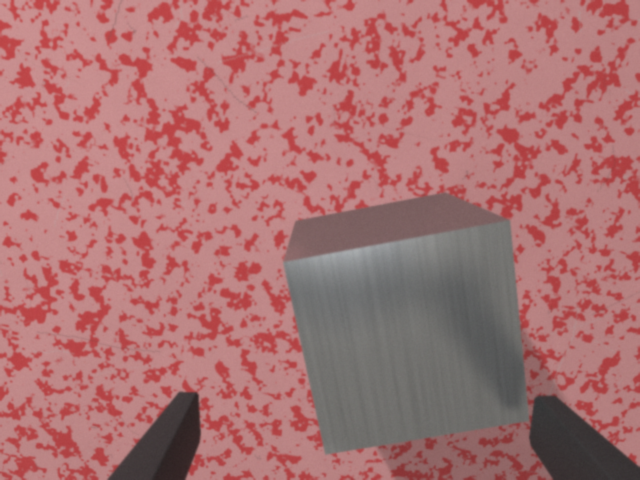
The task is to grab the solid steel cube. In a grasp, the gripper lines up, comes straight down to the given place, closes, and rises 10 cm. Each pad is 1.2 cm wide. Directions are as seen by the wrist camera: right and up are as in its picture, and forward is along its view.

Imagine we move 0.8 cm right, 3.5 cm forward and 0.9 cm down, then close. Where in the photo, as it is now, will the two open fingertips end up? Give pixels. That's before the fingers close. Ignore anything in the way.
[263, 398] and [501, 401]

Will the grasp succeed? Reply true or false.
false
